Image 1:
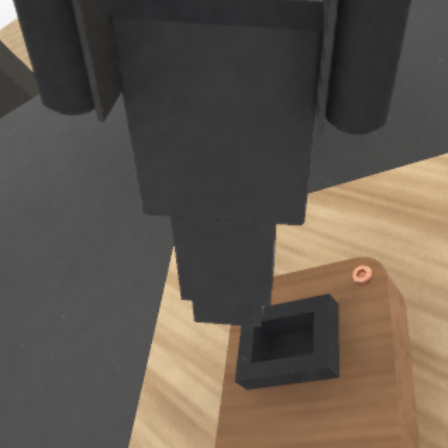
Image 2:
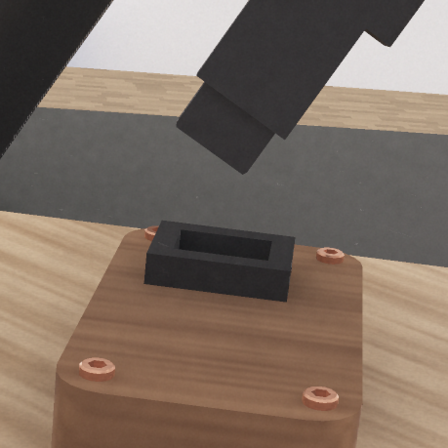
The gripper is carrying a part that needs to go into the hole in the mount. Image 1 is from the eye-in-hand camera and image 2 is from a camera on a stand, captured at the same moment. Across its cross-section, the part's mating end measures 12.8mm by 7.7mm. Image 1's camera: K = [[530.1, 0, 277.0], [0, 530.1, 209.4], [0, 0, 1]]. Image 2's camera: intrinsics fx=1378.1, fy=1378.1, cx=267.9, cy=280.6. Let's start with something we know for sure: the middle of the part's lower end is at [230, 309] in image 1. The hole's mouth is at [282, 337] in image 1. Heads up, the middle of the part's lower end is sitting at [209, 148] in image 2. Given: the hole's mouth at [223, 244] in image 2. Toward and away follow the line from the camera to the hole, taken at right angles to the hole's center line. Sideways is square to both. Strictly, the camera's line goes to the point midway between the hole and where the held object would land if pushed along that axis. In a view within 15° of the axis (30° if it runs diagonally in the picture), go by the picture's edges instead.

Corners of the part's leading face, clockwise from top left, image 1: [202, 292], [262, 297], [259, 327], [196, 322]
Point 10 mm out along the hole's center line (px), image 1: [259, 316]
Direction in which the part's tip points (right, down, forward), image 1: [-0.04, 0.75, 0.66]
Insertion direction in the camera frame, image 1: [0.47, 0.58, 0.67]
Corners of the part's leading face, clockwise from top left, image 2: [177, 122], [241, 168], [242, 174], [176, 126]
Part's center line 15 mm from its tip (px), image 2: [267, 67]
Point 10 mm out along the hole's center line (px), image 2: [230, 183]
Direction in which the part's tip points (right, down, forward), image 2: [-0.59, 0.80, 0.14]
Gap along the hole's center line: 15.1 mm
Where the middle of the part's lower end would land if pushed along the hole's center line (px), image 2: [200, 242]
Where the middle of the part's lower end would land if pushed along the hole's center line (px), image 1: [267, 341]

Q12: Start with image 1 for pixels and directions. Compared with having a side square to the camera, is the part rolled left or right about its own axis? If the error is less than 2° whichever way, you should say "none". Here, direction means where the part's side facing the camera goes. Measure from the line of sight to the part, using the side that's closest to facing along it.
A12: Left

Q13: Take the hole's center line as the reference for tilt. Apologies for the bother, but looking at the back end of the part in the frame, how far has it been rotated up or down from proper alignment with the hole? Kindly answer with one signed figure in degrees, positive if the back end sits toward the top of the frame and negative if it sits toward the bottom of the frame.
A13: +27.4°

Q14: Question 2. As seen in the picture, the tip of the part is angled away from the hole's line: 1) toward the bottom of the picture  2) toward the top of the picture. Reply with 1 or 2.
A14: 1

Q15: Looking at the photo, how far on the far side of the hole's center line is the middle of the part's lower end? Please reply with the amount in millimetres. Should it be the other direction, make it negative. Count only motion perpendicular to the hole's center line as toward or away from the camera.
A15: 2.5

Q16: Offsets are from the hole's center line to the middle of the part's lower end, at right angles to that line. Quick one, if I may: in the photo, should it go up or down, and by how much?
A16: Up, 2.7 mm

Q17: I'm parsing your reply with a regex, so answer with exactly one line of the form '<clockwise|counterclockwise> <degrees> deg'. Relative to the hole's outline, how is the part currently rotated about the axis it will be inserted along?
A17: counterclockwise 2.2 deg

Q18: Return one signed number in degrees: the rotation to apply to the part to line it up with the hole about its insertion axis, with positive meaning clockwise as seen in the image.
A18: 2.2

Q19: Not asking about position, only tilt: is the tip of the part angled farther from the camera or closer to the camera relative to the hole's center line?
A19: Farther

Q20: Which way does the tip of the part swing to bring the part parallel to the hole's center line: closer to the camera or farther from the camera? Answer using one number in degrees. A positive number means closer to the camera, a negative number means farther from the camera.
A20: 15.4
